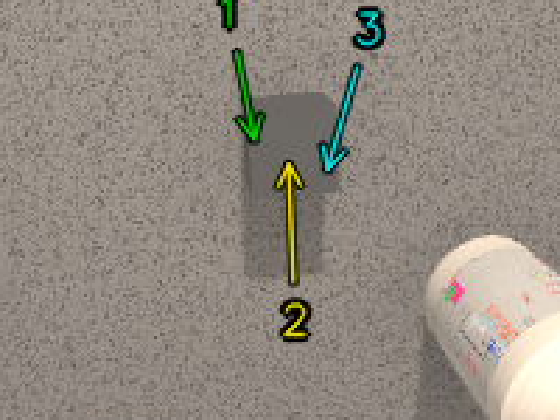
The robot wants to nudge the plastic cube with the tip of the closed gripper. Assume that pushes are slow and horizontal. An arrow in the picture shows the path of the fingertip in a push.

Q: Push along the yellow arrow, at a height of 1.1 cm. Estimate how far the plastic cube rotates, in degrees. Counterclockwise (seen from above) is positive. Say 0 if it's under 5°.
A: 0
